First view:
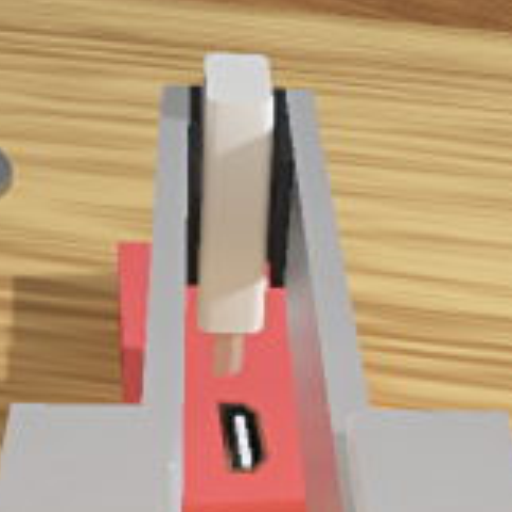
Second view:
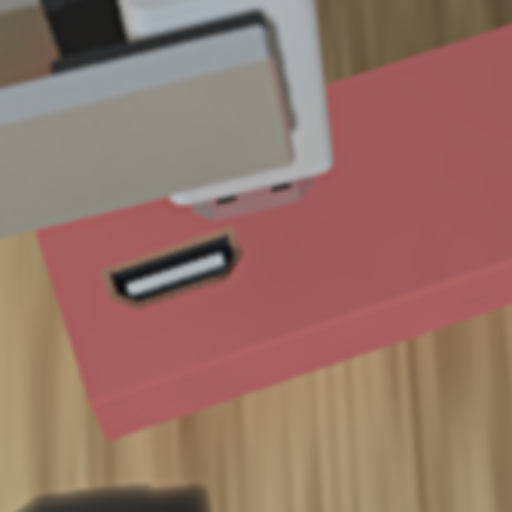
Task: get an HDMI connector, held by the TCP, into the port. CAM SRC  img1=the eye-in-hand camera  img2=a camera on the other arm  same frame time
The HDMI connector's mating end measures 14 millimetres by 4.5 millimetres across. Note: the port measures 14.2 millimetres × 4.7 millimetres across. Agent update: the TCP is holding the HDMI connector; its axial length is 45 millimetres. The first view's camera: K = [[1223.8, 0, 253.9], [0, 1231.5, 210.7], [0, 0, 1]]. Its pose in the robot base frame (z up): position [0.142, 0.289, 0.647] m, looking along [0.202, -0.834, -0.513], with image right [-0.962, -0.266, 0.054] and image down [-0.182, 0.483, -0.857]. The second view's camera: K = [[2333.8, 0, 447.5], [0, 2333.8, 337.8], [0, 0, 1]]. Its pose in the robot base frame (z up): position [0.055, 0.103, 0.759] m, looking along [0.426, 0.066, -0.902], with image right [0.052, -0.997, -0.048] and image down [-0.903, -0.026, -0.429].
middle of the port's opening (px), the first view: (243, 435)
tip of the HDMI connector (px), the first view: (226, 350)
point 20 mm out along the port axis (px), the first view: (250, 327)
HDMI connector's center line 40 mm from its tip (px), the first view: (236, 113)
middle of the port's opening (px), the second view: (174, 271)
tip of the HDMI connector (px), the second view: (253, 195)
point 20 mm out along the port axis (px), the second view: (145, 185)
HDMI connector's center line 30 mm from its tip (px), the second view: (225, 47)
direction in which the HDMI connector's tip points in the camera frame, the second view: [0.02, 0.44, 0.90]
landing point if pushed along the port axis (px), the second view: (261, 228)
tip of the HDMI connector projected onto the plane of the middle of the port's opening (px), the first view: (224, 389)
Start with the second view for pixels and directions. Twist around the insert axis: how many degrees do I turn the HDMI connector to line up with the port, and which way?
5°, counterclockwise
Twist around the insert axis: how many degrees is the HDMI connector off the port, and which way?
5°, clockwise
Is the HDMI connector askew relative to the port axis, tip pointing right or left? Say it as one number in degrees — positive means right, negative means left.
-2
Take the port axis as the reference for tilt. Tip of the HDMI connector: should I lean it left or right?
Right.
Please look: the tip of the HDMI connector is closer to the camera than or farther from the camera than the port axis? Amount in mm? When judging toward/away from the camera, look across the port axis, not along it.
farther, 2 mm
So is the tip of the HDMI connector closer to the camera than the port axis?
no
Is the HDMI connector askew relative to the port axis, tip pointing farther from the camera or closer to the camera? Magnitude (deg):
0°
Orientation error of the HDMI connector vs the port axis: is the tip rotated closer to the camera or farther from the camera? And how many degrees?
0°
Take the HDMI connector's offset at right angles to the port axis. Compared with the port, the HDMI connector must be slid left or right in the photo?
Left
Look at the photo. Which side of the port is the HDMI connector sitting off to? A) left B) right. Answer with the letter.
B
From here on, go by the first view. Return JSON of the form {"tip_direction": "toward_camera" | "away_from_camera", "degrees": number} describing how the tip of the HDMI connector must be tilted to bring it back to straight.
{"tip_direction": "away_from_camera", "degrees": 2}
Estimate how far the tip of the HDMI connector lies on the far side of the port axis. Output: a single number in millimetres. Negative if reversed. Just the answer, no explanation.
11
